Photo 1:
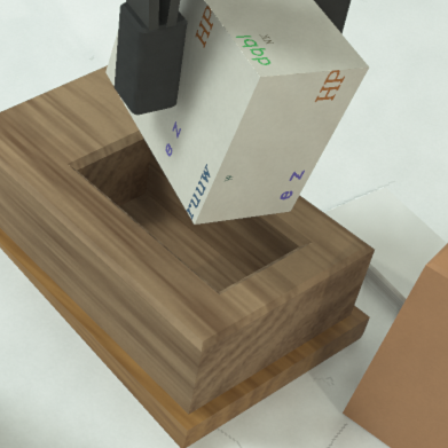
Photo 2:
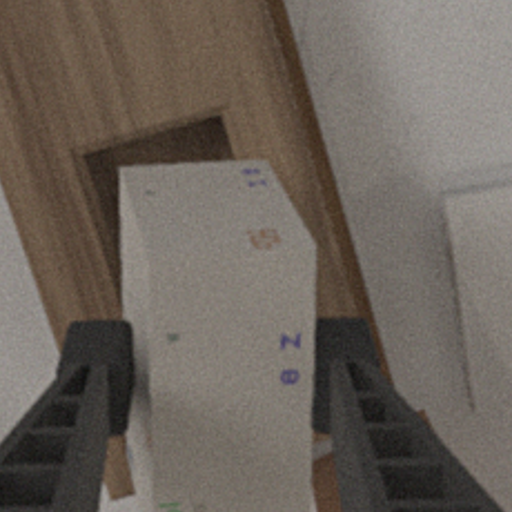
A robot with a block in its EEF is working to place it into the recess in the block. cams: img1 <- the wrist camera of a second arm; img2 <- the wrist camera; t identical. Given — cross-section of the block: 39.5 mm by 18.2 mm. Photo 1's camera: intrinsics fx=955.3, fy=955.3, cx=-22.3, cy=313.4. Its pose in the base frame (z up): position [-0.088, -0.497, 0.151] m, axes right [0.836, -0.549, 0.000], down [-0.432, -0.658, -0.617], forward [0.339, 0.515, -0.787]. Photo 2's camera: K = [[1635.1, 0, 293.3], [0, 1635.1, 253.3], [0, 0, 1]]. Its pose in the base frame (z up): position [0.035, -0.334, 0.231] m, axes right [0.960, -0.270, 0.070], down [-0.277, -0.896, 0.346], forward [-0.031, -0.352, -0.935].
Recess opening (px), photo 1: (183, 201)
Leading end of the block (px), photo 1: (193, 138)
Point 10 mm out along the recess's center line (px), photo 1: (190, 159)
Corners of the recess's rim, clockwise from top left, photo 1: (77, 164), (153, 128), (301, 241), (220, 286)
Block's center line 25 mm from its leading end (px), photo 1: (242, 16)
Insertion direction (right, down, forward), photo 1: [0.04, 0.67, 0.74]
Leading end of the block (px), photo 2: (194, 309)
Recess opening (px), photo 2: (196, 276)
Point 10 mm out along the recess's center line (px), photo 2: (195, 298)
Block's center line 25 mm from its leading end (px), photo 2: (226, 397)
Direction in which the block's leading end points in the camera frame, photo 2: [-0.20, -0.37, 0.91]
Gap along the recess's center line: 14.8 mm
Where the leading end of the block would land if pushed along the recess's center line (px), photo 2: (195, 276)
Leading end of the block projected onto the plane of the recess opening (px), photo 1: (183, 201)
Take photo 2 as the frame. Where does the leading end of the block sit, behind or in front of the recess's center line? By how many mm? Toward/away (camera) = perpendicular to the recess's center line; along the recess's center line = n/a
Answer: 0.0 mm
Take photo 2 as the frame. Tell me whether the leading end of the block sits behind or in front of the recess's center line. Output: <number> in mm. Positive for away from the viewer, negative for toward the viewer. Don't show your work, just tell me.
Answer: 0.0
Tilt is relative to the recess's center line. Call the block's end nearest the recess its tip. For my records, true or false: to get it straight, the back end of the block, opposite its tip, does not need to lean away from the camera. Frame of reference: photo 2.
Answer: True
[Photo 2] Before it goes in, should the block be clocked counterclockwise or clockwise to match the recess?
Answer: counterclockwise
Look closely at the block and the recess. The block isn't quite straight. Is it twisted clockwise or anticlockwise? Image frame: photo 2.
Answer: clockwise
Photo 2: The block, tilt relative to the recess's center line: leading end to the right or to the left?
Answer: Left
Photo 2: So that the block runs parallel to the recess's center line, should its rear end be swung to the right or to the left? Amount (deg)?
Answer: Left, 9 degrees
